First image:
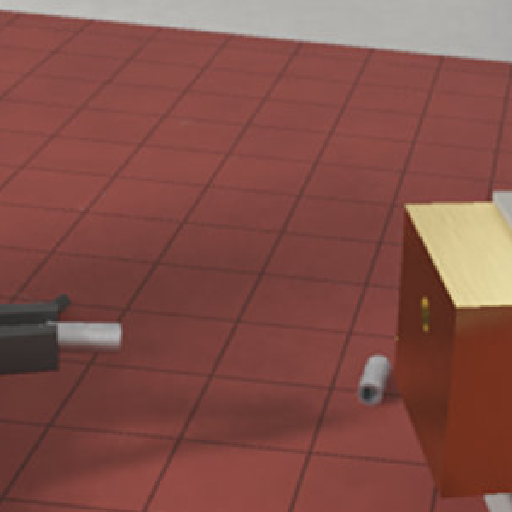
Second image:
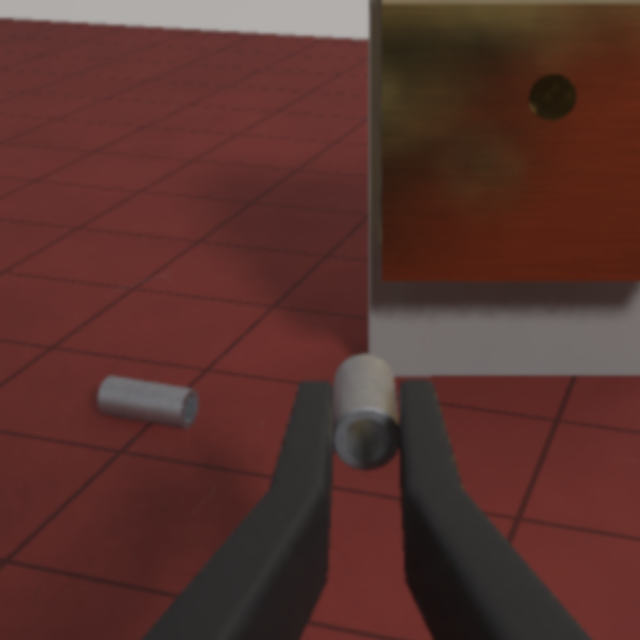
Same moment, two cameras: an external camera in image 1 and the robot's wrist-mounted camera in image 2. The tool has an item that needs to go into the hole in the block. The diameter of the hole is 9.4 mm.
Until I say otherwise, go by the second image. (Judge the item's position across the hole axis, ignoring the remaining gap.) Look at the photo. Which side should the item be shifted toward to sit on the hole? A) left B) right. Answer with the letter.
B
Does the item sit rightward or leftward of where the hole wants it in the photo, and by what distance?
Leftward, 41.7 mm
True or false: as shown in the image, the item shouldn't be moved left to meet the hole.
True
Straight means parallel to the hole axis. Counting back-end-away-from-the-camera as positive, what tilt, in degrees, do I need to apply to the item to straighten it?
4.5 degrees
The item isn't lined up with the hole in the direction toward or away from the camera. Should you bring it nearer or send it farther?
Nearer
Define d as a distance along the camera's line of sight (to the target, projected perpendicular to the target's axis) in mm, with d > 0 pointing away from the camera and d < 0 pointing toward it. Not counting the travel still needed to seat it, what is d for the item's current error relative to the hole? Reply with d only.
12.5
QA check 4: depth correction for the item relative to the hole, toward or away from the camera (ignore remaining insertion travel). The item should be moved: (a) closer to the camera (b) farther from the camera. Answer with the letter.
a
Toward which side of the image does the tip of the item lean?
Left
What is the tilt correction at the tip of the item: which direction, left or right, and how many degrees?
Right, 2.3°
